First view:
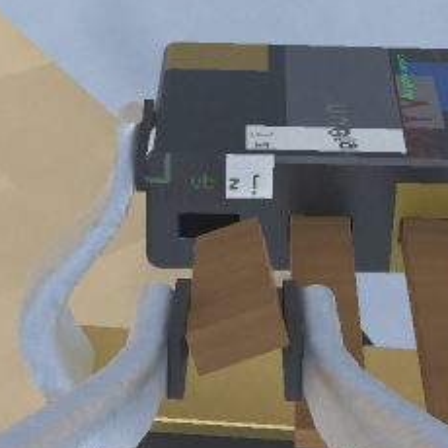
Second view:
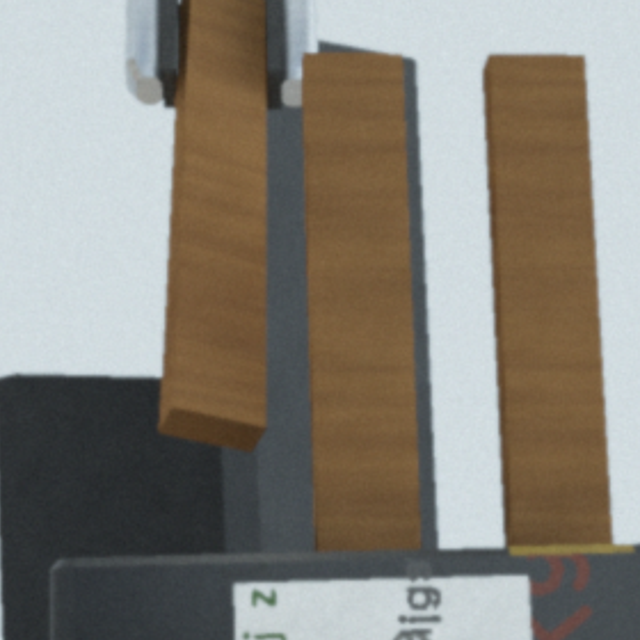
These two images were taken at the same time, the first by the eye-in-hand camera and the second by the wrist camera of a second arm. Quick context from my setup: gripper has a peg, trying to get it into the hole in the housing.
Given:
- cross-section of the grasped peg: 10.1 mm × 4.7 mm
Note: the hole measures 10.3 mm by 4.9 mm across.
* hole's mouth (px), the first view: (208, 226)
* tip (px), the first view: (231, 240)
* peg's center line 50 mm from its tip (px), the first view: (235, 303)
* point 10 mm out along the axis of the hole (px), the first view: (206, 261)
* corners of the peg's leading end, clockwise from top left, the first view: (195, 237), (256, 216), (266, 244), (205, 265)
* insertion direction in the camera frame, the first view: [-0.02, -0.44, 0.90]
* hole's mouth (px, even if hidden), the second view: (171, 564)
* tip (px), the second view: (212, 430)
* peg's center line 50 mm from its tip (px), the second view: (220, 96)
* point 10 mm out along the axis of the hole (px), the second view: (170, 461)
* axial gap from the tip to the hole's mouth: 14.3 mm
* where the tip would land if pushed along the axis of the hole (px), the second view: (215, 569)
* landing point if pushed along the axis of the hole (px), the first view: (233, 191)
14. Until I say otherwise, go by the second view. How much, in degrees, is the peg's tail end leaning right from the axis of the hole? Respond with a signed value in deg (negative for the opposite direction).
+2
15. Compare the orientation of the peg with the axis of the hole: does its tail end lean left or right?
right
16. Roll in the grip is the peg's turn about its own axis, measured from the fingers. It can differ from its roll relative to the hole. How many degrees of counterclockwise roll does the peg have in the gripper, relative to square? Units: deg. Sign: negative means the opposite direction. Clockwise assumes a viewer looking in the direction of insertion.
+20
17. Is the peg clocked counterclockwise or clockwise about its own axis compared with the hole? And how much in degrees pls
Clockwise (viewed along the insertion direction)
counterclockwise, 20 degrees
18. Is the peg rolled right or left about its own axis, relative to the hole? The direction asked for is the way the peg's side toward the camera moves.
right
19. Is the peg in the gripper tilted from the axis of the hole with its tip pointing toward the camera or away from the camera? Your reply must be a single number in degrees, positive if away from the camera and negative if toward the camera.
-26
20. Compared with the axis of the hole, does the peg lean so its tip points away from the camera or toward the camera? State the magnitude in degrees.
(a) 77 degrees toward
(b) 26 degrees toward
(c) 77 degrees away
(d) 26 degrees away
b
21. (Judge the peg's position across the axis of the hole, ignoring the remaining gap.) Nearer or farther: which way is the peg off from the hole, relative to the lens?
Farther
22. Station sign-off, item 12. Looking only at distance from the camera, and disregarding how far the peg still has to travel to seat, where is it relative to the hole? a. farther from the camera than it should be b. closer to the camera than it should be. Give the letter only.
a
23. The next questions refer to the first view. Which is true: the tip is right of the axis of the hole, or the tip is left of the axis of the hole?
right
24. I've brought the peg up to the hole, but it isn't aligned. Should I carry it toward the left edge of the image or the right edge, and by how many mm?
The left edge, 3.8 mm
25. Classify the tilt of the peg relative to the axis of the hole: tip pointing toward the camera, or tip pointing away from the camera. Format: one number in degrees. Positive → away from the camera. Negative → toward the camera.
+26
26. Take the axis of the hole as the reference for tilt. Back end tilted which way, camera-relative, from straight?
Toward the camera.
